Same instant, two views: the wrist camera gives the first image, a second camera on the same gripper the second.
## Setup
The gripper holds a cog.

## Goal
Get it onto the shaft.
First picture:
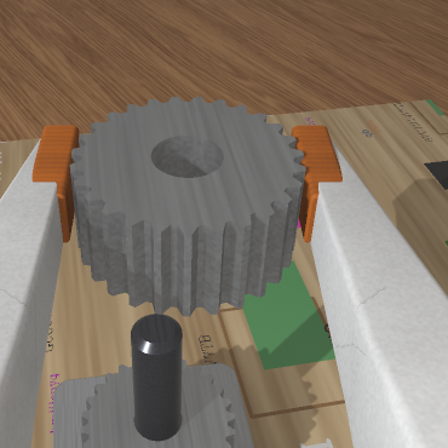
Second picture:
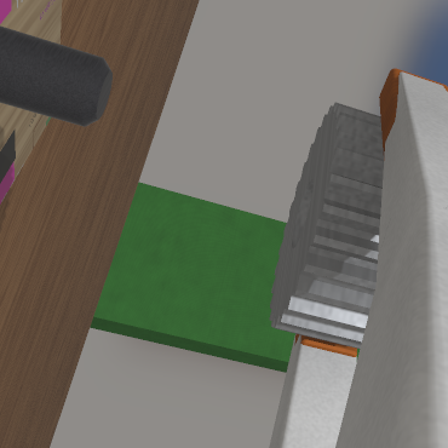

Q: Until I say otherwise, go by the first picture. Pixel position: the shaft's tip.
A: (156, 328)
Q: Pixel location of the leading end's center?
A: (185, 234)
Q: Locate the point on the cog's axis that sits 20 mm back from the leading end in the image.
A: (187, 157)
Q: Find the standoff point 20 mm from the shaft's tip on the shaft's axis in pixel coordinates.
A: (155, 274)
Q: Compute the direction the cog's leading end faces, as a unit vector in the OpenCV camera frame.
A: [0.00, 0.81, 0.58]
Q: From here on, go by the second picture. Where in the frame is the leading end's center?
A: (302, 213)
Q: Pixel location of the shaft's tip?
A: (104, 95)
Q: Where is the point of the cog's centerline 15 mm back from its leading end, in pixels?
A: (373, 233)
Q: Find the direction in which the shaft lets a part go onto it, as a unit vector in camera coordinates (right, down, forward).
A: [-0.94, -0.27, -0.20]
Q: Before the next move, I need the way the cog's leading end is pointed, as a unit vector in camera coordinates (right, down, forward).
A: [-0.94, -0.27, -0.20]
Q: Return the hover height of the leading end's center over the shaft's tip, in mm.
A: 42.5 mm
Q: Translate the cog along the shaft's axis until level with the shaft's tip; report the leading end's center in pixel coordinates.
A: (83, 152)
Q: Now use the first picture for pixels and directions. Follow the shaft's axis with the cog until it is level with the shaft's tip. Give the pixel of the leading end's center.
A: (183, 361)
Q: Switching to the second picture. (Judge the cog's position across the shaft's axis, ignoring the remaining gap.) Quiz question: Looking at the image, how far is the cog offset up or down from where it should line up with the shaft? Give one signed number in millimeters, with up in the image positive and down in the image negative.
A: -11.5 mm
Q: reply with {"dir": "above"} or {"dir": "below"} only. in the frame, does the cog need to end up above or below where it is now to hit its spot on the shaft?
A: {"dir": "above"}
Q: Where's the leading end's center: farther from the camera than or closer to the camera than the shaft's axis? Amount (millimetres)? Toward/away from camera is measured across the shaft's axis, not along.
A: Closer, 4.8 mm
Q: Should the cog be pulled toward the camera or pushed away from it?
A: pushed
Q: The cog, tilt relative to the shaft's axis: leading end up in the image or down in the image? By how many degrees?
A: 0°
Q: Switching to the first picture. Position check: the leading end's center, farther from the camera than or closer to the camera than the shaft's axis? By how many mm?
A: Closer, 10.4 mm
